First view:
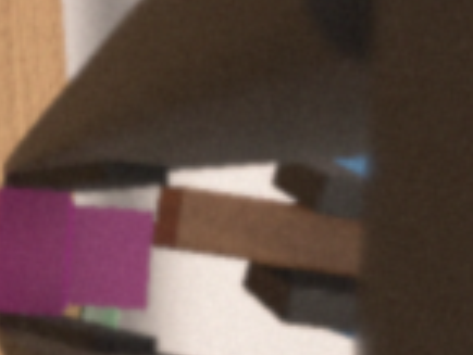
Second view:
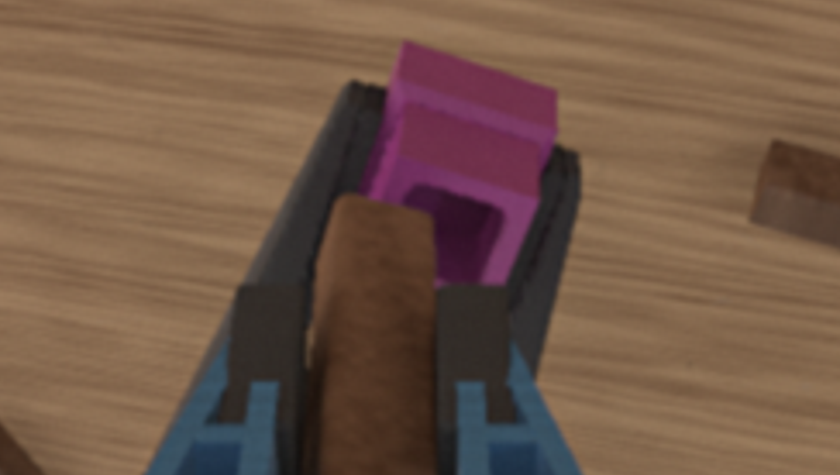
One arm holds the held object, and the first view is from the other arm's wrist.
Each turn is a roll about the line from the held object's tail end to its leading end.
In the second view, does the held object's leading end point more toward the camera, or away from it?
Away
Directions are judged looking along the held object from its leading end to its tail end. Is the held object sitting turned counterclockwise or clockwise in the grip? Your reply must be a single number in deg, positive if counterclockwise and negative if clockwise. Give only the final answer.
16
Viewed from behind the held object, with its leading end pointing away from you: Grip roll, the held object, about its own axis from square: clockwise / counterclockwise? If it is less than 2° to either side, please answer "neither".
Clockwise
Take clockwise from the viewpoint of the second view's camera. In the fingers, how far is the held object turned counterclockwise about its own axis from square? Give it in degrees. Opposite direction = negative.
-16
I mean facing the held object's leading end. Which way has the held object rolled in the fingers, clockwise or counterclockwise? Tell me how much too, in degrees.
Counterclockwise, 16°
